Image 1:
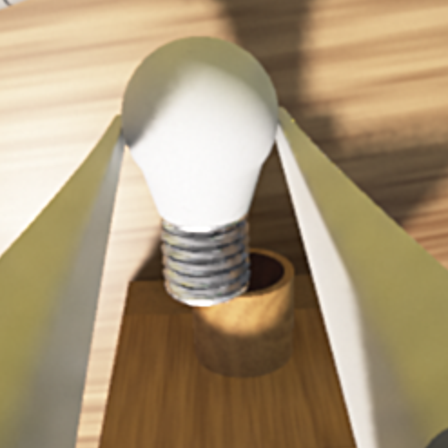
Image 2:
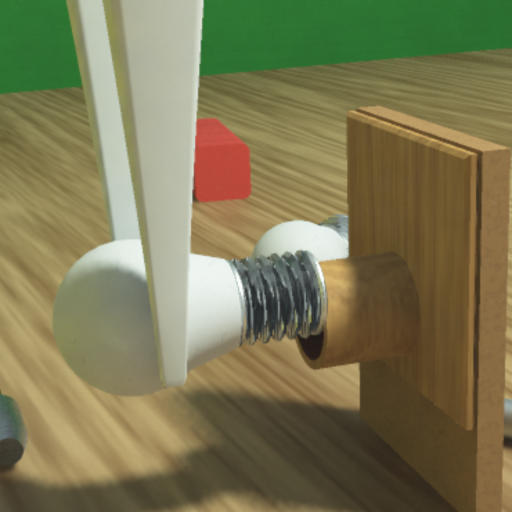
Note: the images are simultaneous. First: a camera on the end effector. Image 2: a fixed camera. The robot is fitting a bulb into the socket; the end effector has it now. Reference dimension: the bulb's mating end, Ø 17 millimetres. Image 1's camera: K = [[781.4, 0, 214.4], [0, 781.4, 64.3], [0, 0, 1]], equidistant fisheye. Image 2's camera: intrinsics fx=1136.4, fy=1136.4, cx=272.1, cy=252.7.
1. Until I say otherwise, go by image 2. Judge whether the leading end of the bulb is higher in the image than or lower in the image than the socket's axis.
Higher
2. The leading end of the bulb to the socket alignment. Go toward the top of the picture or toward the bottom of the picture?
Down
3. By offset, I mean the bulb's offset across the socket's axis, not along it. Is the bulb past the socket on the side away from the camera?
No
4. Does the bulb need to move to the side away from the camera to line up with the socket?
Yes
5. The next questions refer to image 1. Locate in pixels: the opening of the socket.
x=242, y=271
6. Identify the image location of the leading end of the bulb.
x=207, y=285
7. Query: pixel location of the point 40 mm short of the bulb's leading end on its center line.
x=198, y=89
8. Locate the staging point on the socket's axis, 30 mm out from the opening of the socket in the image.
x=238, y=134
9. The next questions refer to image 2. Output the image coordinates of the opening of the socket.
x=307, y=316
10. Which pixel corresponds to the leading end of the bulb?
x=313, y=292
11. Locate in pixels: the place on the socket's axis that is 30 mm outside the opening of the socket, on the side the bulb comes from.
x=160, y=338
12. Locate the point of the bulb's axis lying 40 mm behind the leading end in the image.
x=106, y=321
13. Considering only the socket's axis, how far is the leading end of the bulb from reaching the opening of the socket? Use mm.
1.3 mm
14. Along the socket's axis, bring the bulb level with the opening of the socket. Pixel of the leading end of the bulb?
x=319, y=291
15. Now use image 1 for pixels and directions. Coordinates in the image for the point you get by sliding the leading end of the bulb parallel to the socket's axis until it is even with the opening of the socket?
x=207, y=290
